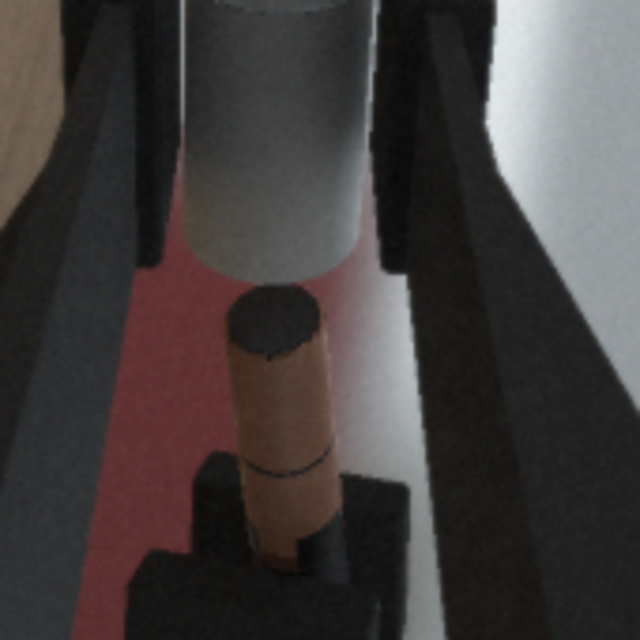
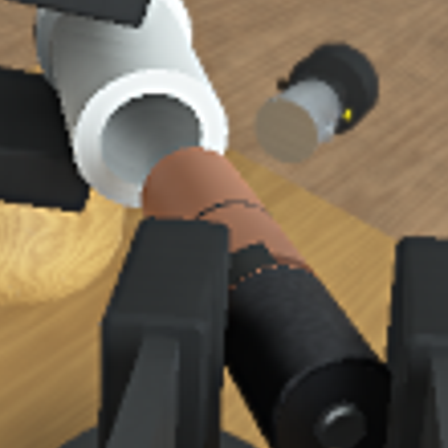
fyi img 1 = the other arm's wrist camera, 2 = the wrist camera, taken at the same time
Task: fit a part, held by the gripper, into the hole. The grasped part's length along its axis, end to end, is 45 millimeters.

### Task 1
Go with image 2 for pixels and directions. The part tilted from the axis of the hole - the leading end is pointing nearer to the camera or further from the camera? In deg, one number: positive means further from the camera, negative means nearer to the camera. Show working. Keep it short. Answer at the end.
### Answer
Leading end at [190, 193]
30 mm back along its center line: [279, 331]
If it were straight, that would be at [260, 367]
The difference has a component of 24.5 px nearer to the camera
At about 9.55 px/mm, that's 24.5 / 9.55 = 2.6 mm
Its rear end leans asin(2.6 / 30) = 5° that way, so its leading end points further from the camera
Answer: +5
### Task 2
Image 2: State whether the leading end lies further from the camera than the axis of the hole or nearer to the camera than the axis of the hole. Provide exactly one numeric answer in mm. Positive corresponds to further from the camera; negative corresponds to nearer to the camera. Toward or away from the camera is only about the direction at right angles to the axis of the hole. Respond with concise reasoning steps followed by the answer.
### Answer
Image 2: leading end at [190, 193], hole at [151, 140]
Image 1: leading end at [273, 316], hole at [271, 221]
Let g be the gap along the axis, d the offset away from image 2's camera, and s the offset to the right in image 2
s ≈ 1.8 mm
In image 2 it looks 6.5 mm out along the axis: 0.48 g + 0.88 d - 0.01 s = 6.5
In image 1 it looks 9.0 mm out along the axis: 0.79 g - 0.36 d - 0.5 s = 9.0
Solving: g = 12.7 mm, d = 0.5 mm
Answer: +0.5
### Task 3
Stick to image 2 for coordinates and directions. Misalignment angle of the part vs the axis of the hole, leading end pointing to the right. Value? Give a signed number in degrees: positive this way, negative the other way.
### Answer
-5
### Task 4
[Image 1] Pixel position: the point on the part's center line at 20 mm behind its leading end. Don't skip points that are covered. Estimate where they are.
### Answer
[289, 466]
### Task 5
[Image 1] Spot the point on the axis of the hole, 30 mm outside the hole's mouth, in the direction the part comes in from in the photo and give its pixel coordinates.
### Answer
[261, 463]
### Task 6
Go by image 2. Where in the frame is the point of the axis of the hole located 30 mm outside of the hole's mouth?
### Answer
[206, 286]
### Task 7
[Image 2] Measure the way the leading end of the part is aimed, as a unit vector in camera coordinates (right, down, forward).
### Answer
[-0.35, -0.30, 0.89]
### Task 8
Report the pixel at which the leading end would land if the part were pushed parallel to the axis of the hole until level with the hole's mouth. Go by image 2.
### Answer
[168, 138]
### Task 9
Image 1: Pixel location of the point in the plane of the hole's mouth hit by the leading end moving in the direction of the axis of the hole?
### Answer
[277, 210]
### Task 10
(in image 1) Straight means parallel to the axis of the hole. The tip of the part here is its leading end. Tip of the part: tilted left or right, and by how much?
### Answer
Left by 7°
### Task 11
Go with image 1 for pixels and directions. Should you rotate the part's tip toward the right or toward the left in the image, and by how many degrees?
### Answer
Toward the right, 7°
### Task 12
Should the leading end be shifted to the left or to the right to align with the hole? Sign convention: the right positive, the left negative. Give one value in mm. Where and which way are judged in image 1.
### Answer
-0.6
